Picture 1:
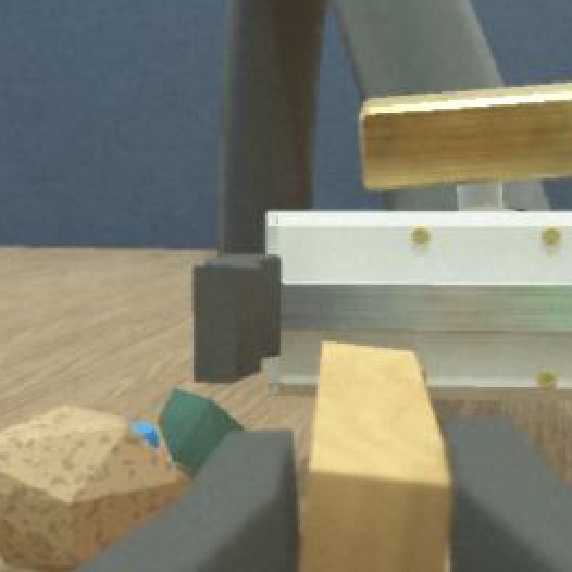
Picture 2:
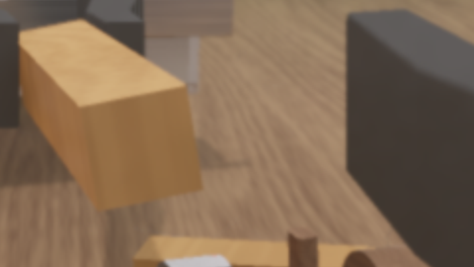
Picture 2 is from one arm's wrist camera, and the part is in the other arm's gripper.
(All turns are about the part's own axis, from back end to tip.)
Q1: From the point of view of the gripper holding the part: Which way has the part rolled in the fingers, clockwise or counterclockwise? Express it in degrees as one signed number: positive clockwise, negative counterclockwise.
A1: 10
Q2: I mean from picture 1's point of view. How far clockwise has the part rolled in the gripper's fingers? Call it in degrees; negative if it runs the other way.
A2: 10
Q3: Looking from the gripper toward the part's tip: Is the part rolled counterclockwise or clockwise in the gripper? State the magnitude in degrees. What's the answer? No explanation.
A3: 10° clockwise
